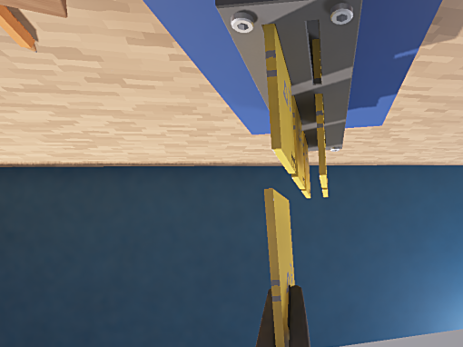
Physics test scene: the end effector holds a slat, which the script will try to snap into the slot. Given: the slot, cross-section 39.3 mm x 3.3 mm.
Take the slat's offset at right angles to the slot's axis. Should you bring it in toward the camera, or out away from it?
In toward the camera
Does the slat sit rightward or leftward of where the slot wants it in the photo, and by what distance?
Leftward, 16.3 mm
